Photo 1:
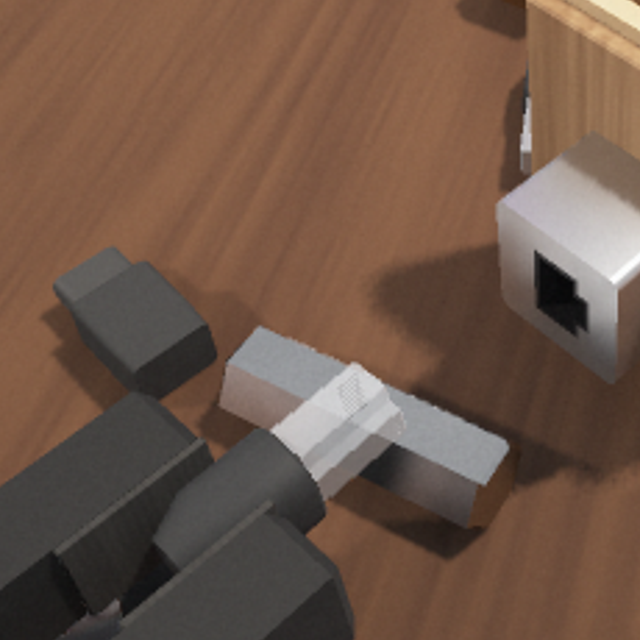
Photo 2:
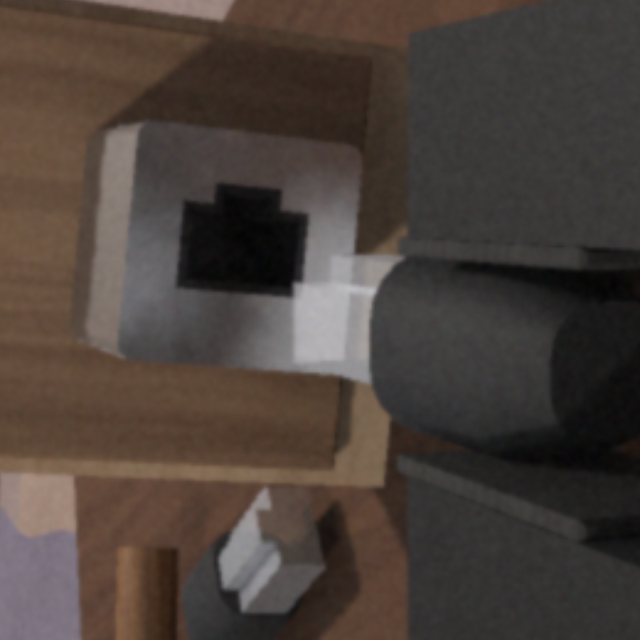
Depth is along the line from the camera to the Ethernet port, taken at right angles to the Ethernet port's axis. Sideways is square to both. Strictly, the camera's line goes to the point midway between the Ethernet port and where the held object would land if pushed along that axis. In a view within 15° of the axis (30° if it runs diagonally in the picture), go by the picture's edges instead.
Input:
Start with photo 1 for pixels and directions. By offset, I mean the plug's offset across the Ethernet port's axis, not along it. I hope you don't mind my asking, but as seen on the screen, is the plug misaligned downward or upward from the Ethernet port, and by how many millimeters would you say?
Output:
Upward, 4.9 mm
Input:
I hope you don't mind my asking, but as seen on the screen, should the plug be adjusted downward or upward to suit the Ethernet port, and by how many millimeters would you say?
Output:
Downward, 4.9 mm
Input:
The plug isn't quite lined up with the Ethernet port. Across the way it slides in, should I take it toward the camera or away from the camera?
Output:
toward
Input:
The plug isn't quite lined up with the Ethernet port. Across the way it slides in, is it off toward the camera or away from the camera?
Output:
away
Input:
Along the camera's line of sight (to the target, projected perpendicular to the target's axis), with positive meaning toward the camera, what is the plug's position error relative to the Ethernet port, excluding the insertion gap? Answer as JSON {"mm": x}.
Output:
{"mm": -1.6}
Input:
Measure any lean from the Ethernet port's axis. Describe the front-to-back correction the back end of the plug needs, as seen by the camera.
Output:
Leaning toward the camera
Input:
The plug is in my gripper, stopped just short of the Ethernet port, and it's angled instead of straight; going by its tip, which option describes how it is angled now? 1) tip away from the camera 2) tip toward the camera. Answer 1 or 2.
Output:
2
